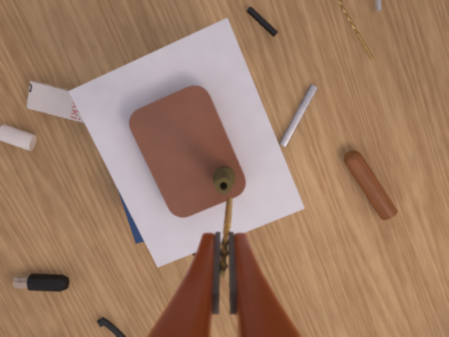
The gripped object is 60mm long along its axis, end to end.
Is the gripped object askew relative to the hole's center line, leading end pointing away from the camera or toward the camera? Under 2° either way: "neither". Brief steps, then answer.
Leading end at (229, 200)
50 mm back along its center line: (224, 256)
If it were straight, that would be at (229, 240)
The difference has a component of 17.1 px away from the camera
At about 2.6 px/mm, that's 17.1 / 2.6 = 6.6 mm
Its rear end leans asin(6.6 / 50) = 8° that way, so its leading end points toward the camera
Answer: toward
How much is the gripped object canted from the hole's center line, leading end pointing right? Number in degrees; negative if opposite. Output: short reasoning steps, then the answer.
Leading end at (229, 200)
50 mm back along its center line: (224, 256)
If it were straight, that would be at (229, 240)
The difference has a component of 4.7 px left
At about 2.78 px/mm, that's 4.7 / 2.78 = 1.7 mm
Its rear end leans asin(1.7 / 50) = 2° that way, so its leading end points right
Answer: 2
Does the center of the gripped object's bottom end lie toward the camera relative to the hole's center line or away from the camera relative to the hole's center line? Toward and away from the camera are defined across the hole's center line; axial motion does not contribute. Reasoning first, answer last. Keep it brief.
Leading end at (229, 200), hole at (223, 186)
Gap along the axis ≈ 11.0 mm
Pushed straight in, it lands at (229, 194)
Its miss has a component of 7.8 px away from the camera
Scale that way ≈ 1.86 px/mm
Offset = 7.8 / 1.86 = 4.2 mm
Answer: away
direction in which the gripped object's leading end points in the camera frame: [0.05, -0.33, 0.94]
